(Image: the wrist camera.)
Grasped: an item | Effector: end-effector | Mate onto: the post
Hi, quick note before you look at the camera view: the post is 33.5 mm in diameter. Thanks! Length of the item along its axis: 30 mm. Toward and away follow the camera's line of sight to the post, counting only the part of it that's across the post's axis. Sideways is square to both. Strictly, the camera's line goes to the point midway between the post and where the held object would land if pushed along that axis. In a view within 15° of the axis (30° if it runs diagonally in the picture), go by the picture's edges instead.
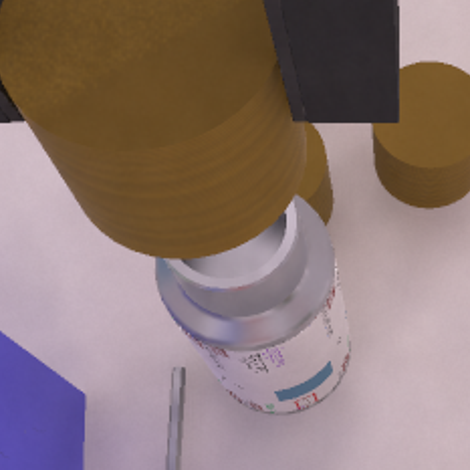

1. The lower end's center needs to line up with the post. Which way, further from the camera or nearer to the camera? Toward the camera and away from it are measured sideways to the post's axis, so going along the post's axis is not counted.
Further

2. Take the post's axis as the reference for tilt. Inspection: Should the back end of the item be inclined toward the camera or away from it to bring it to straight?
The back end should be inclined 5° toward the camera.

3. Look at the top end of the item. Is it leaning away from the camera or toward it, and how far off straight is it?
Away from the camera, 5 degrees

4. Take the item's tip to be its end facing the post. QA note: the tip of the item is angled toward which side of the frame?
Left

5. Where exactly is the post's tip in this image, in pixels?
[227, 222]

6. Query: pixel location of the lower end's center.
[189, 154]

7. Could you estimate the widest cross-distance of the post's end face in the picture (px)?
139 px

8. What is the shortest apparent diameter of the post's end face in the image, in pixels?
127 px

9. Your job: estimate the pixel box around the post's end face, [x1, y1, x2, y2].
[158, 160, 296, 287]

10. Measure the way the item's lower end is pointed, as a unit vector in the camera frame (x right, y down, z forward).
[-0.01, 0.33, 0.94]

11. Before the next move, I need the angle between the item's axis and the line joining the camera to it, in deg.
35 degrees

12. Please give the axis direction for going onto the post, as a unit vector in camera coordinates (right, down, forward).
[-0.01, 0.25, 0.97]

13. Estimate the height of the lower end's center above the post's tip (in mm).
63.4 mm

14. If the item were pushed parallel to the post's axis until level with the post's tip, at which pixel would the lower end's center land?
[251, 290]

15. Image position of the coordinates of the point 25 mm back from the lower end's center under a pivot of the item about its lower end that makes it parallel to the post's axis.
[148, 65]

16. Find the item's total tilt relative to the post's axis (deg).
5 degrees
